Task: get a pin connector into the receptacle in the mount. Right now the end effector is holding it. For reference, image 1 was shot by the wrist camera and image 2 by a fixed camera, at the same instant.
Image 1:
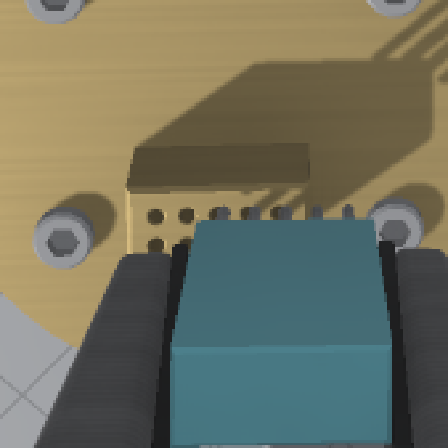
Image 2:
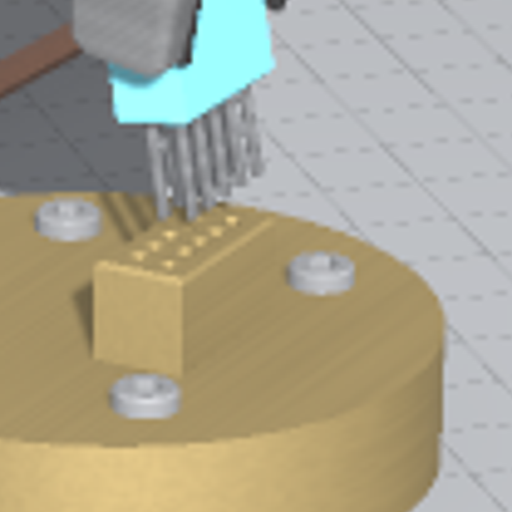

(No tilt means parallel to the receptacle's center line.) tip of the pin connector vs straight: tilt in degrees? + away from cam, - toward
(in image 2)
-5°
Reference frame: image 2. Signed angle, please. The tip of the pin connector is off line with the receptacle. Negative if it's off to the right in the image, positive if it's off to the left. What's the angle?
-9°
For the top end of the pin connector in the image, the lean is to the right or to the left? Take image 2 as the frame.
left
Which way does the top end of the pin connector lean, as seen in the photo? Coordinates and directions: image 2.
Left
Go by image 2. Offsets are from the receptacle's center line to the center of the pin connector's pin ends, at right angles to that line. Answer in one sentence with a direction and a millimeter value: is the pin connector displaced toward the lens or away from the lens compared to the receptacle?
It is displaced 5 mm away from the lens.
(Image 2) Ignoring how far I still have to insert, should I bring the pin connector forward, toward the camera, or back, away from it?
I should bring it forward.
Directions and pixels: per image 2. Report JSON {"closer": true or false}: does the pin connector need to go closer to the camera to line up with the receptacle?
{"closer": true}
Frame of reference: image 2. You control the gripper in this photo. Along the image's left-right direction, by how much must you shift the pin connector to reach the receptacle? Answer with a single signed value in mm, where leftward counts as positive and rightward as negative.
+2 mm
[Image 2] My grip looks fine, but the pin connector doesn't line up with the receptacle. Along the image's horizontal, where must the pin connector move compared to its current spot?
To the left of it.
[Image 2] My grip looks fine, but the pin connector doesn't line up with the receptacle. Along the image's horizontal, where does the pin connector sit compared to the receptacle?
To the right of it.
